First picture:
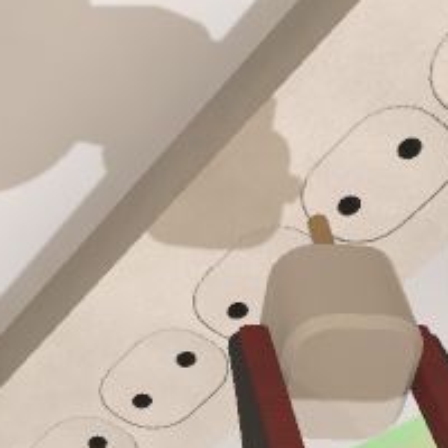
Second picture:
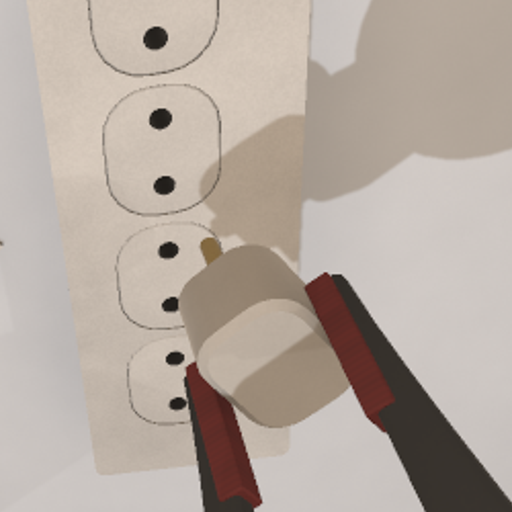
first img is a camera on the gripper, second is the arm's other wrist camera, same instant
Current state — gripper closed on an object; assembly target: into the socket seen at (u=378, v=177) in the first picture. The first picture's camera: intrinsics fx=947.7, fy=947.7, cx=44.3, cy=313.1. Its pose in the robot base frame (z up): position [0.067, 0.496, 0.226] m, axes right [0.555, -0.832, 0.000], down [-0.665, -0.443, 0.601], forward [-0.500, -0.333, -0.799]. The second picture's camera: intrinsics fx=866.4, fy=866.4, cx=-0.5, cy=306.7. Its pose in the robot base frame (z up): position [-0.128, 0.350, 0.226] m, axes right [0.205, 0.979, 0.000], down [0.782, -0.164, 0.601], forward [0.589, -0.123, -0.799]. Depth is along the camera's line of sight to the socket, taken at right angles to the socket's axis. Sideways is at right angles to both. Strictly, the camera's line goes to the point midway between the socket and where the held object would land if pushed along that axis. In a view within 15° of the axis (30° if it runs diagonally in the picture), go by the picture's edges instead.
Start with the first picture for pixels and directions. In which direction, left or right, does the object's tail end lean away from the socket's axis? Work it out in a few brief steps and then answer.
Leading end at (309, 256)
30 mm back along its center line: (334, 344)
If it were straight, that would be at (343, 340)
The difference has a component of 9.8 px left
At about 5.2 px/mm, that's 9.8 / 5.2 = 1.9 mm
Its tail end leans asin(1.9 / 30) = 4° that way, so its leading end points right
Answer: Left
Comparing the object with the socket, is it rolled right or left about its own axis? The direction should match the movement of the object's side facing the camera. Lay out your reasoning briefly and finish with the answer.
Across its leading end, its midline runs from (300, 256) to (318, 257)
Matched to the socket, that would run from (302, 252) to (316, 261)
So it's rolled about 36° left
Answer: Left
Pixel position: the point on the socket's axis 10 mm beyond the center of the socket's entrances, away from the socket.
(390, 198)
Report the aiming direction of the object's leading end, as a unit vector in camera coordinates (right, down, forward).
[0.05, -0.63, 0.77]
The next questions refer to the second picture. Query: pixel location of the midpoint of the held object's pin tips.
(232, 267)
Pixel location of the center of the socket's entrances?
(170, 278)
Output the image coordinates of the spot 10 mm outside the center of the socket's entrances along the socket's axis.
(175, 299)
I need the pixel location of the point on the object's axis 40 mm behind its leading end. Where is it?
(276, 365)
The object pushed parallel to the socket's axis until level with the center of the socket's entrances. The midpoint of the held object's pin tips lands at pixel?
(213, 218)
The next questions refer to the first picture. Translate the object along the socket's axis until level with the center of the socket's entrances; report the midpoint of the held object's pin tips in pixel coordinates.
(288, 203)
